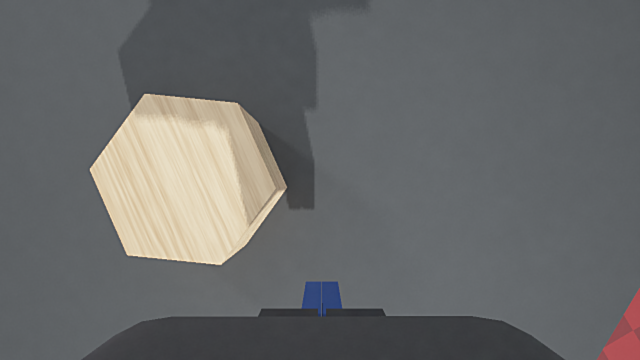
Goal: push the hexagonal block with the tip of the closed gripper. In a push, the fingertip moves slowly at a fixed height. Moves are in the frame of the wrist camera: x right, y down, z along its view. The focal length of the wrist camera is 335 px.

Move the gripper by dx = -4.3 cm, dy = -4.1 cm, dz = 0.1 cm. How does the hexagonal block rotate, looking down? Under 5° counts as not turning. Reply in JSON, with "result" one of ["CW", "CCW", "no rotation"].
{"result": "no rotation"}
